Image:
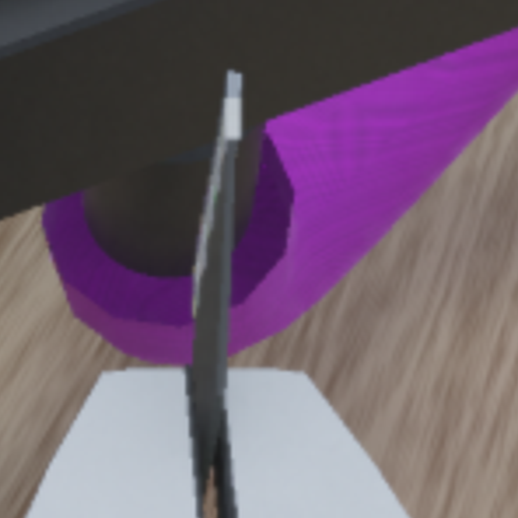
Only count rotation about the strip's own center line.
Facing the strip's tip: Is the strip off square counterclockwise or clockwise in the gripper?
Counterclockwise

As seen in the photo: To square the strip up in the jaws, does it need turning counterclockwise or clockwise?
Counterclockwise

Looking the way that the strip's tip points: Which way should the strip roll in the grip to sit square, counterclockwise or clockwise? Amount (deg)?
Counterclockwise, 5°
